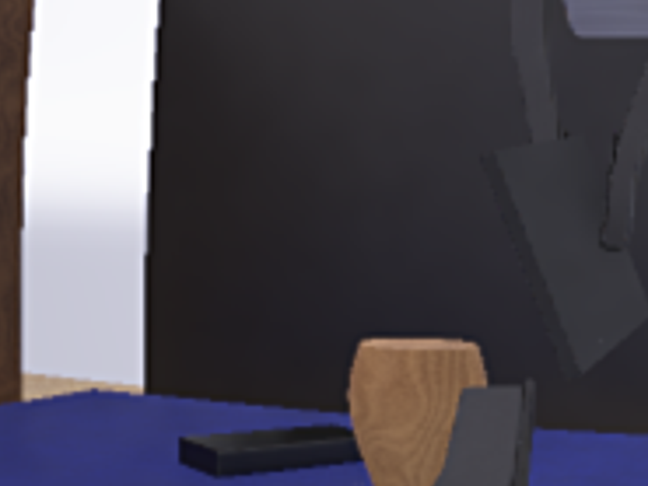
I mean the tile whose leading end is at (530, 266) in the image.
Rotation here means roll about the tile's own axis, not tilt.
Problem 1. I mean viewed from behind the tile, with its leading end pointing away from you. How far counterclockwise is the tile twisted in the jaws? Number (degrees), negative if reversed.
-22
